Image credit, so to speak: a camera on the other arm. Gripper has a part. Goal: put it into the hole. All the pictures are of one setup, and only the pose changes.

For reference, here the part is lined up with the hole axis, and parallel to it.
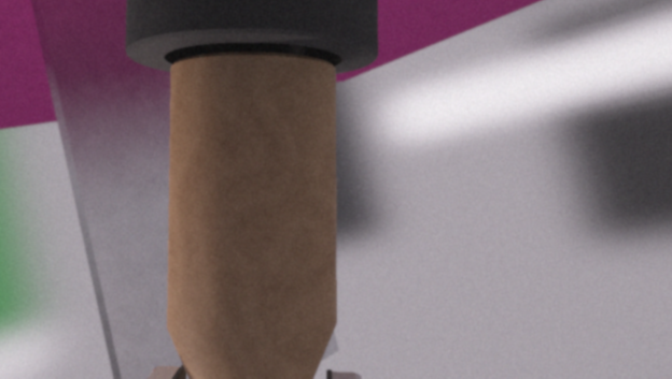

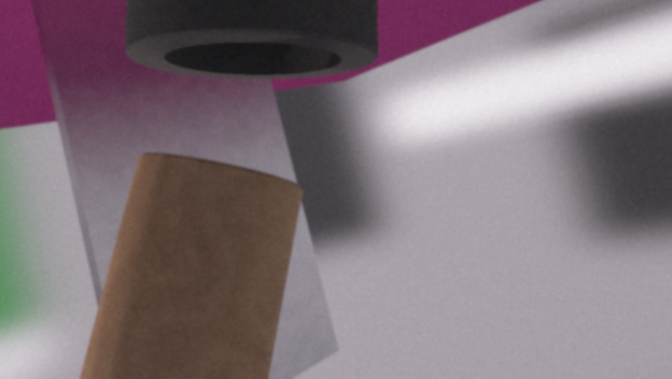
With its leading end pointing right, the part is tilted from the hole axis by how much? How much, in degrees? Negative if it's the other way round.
12
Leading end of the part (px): (222, 171)

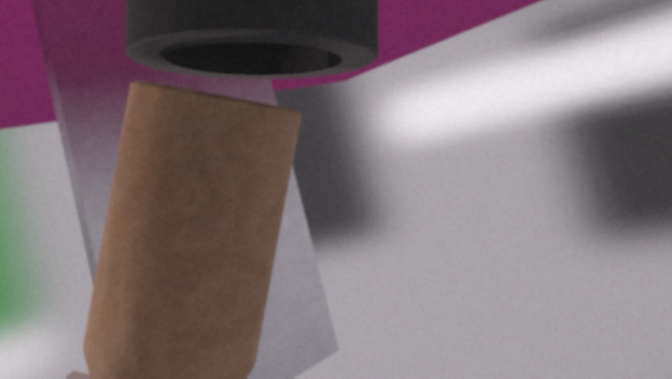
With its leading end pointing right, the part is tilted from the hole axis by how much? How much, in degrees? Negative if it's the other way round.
10
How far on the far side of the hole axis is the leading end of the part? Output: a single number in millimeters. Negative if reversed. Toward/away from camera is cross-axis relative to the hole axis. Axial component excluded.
-2.0
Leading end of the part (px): (218, 96)

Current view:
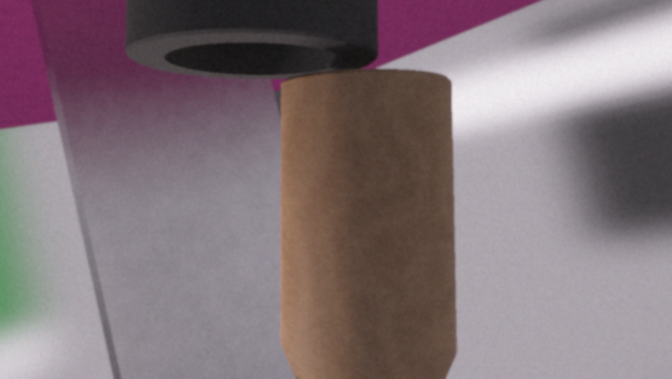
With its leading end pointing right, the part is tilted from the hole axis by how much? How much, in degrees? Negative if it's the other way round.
0
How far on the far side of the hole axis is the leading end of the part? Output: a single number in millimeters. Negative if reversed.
-1.3
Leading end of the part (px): (364, 81)

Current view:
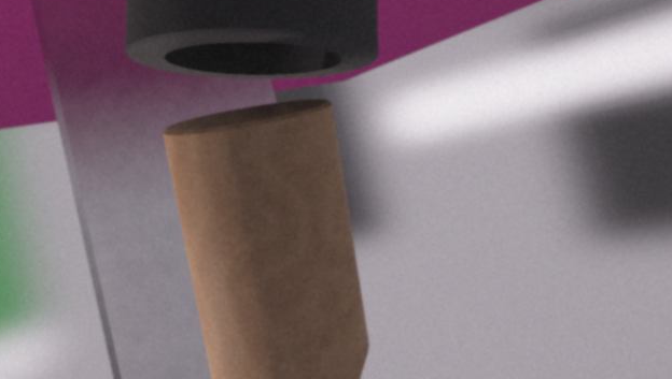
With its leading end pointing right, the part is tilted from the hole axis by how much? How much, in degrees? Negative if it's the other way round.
-10
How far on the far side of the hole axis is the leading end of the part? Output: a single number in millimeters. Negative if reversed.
-2.5
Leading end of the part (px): (247, 113)

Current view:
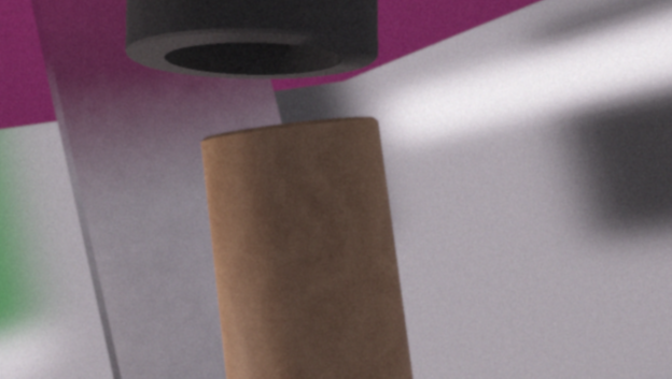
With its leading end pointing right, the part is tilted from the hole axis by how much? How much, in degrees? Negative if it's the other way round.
-7
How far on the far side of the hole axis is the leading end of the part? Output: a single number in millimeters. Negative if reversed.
-5.3
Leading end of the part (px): (289, 128)

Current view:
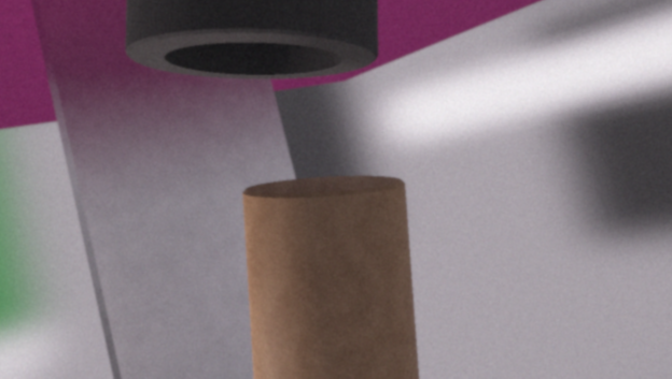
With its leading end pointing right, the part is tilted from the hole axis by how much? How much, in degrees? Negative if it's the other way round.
-4
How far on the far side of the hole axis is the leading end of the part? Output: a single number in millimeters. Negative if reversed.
1.6
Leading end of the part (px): (322, 183)

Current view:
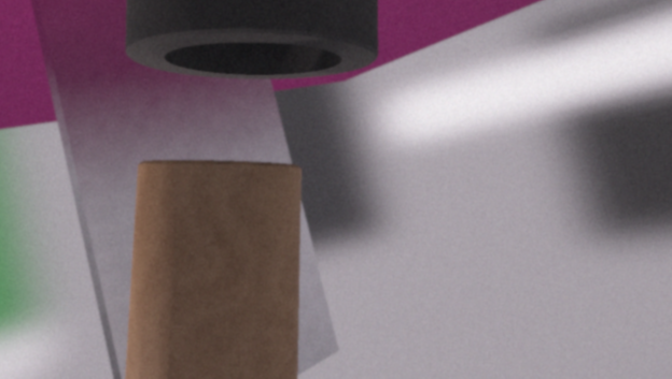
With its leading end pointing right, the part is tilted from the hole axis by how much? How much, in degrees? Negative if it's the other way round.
2
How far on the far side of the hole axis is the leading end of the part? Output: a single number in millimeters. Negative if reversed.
2.7
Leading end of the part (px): (221, 163)
